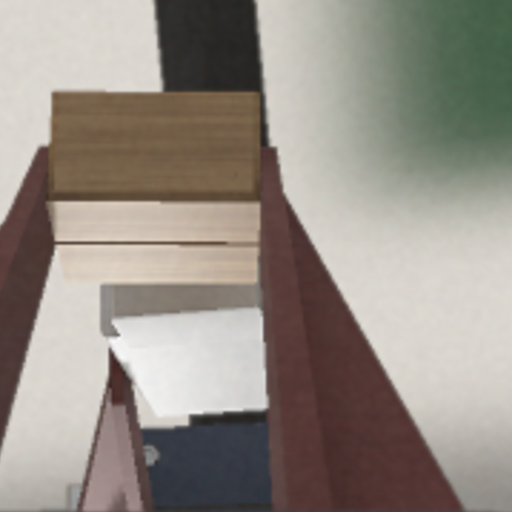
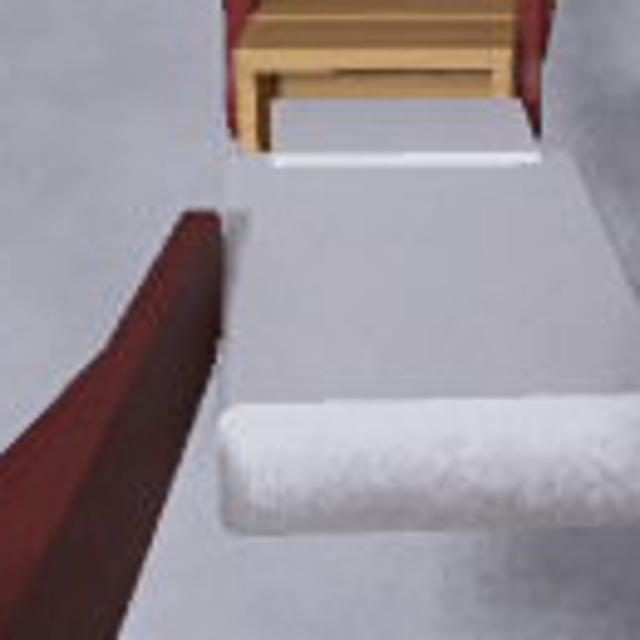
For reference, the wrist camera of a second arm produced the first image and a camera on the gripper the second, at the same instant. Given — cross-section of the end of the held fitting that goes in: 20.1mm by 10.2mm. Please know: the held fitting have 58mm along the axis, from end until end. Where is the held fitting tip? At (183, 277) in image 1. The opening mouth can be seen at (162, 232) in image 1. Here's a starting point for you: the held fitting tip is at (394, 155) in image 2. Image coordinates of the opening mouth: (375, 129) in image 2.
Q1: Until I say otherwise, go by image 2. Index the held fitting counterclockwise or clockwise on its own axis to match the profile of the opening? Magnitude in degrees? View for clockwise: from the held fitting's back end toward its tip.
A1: Counterclockwise, 2 degrees
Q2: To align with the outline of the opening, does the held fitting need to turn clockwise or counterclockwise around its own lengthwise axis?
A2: Counterclockwise
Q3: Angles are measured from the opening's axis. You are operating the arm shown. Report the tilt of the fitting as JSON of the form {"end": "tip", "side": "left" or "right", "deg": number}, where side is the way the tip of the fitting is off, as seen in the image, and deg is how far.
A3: {"end": "tip", "side": "left", "deg": 8}
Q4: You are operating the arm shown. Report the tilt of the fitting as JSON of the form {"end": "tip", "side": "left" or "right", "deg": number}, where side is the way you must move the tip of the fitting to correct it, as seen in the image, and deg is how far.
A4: {"end": "tip", "side": "right", "deg": 8}
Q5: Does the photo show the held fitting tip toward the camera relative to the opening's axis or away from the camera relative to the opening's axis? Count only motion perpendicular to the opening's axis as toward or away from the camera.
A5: Toward
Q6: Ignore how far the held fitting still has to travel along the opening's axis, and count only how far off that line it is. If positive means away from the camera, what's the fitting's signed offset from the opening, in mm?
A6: -2 mm
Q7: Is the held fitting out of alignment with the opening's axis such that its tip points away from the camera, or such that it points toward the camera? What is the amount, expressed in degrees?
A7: Toward, 2 degrees
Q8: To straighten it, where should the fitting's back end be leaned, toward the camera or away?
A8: It should be leaned toward the camera.
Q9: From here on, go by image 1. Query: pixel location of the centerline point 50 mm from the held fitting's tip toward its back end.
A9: (231, 372)
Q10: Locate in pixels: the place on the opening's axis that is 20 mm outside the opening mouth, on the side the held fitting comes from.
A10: (167, 291)
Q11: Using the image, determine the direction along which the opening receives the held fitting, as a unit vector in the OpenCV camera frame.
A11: [0.02, -0.44, -0.90]
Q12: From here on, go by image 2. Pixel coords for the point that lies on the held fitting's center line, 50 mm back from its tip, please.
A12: (447, 411)
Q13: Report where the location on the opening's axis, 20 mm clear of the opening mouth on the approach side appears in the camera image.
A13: (356, 194)
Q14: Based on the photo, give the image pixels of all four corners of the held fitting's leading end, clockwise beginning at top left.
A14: (275, 99), (512, 98), (509, 209), (276, 212)
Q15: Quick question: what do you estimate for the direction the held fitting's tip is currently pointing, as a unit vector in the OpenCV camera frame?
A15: [-0.15, -0.36, 0.92]
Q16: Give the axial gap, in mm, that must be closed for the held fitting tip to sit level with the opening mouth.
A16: 12 mm
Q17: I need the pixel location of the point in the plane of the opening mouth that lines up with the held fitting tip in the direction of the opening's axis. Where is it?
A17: (403, 117)
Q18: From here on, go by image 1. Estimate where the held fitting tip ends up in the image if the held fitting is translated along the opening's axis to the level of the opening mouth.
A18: (181, 240)
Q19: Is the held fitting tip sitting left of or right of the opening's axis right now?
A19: Right
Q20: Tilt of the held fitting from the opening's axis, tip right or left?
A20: Left
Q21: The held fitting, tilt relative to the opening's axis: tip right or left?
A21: Left
